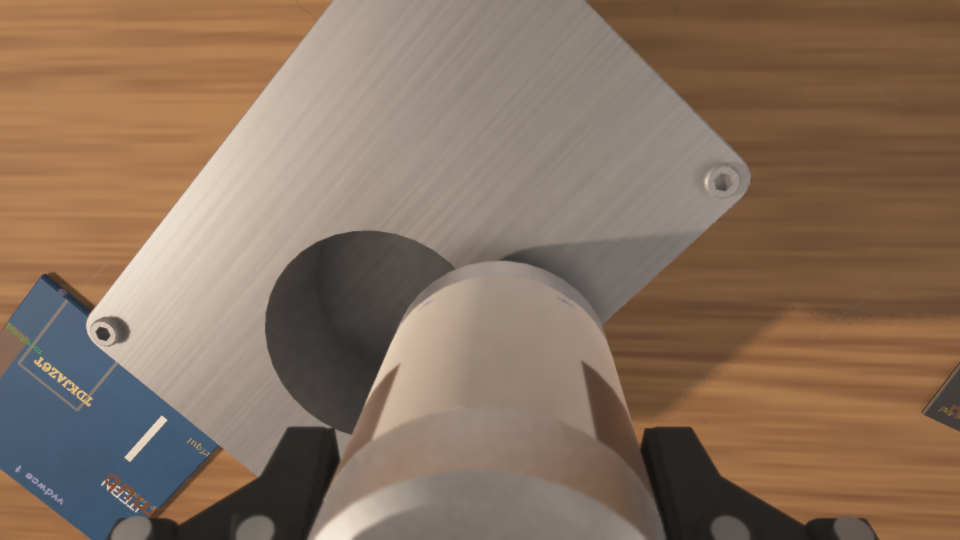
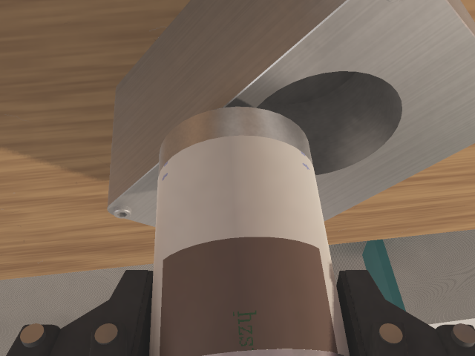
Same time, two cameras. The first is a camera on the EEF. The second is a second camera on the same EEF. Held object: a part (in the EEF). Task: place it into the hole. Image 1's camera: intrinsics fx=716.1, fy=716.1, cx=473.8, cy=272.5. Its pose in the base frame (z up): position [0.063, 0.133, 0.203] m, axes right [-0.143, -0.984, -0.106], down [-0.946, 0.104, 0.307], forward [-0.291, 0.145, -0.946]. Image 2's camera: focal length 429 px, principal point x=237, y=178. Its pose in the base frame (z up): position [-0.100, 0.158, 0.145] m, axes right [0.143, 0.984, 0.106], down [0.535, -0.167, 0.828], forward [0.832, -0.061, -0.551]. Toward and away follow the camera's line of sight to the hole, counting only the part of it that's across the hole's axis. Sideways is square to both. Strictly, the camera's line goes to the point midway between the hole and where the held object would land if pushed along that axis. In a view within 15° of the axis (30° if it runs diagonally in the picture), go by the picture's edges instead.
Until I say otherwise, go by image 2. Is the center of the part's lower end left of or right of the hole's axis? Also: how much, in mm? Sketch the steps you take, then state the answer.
Leading end at x=234, y=152, hole at x=321, y=131
Gap along the axis ≈ 5.8 mm
Pushed straight in, it lands at x=232, y=137
Its miss has a component of 88.2 px left
Scale that way ≈ 3.26 px/mm
Offset = 88.2 / 3.26 = 27.1 mm
Final answer: 27.1 mm left

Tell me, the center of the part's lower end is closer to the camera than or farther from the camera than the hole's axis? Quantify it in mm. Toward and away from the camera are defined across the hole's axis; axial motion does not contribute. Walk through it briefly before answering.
Image 2: leading end at x=234, y=152, hole at x=321, y=131
Image 1: leading end at x=500, y=360, hole at x=374, y=340
Let g be the gap along the axis, d the offset away from image 2's camera, and s the offset to the right in image 2
s ≈ -27.1 mm
In image 2 it looks -1.2 mm out along the axis: 0.8 g + 0.6 d + 0.08 s = -1.2
In image 1 it looks -9.4 mm out along the axis: 0.46 g - 0.66 d + 0.6 s = -9.4
Solving: g = 5.9 mm, d = -6.3 mm
Final answer: 6.3 mm closer

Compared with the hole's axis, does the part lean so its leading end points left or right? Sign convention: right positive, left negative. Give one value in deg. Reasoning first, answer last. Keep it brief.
Leading end at x=234, y=152
50 mm back along its center line: x=246, y=323
If it were straight, that would be at x=256, y=321
The difference has a component of 9.8 px left
At about 4.22 px/mm, that's 9.8 / 4.22 = 2.3 mm
Its back end leans asin(2.3 / 50) = 3° that way, so its leading end points right
Final answer: 3
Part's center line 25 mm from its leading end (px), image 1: x=496, y=421
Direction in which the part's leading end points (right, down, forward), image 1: [0.06, -0.30, 0.95]
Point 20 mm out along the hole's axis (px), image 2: x=336, y=185
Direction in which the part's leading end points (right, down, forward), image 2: [-0.06, -0.83, 0.55]
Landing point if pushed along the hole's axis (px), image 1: x=502, y=348

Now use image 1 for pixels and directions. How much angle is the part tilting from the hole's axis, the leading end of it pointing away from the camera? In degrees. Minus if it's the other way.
1
